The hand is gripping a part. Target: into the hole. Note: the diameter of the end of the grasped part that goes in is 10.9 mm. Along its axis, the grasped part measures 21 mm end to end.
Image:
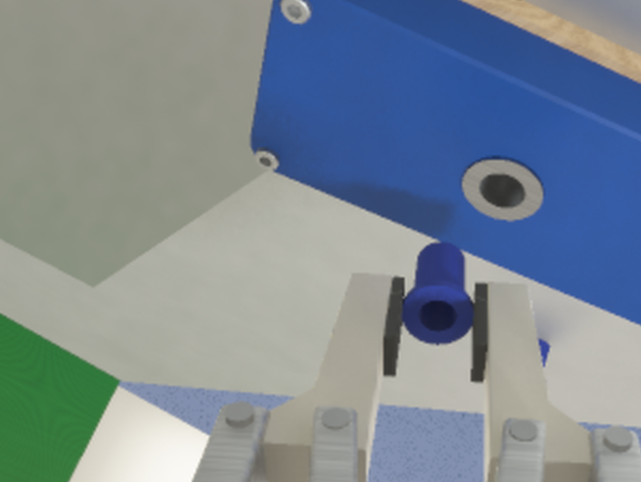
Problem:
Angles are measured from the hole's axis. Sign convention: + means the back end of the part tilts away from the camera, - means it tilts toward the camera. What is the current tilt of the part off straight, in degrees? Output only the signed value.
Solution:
-21
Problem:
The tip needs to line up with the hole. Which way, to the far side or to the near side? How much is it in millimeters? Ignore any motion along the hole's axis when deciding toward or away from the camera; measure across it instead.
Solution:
Near side, 2.7 mm
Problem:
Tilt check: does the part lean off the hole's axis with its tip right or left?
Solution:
Left
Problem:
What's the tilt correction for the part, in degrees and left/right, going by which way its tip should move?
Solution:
8° right
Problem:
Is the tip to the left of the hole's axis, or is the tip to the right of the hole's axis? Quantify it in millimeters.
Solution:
Left, 8.4 mm
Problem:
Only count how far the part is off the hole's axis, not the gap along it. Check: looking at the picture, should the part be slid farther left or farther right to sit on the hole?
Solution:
Farther right
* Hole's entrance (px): [502, 191]
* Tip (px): [441, 262]
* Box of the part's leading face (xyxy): [416, 241, 465, 283]
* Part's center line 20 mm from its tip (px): [437, 314]
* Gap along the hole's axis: 24.1 mm
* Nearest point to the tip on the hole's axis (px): [479, 267]
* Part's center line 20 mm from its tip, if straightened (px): [417, 334]
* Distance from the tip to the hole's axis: 8.9 mm
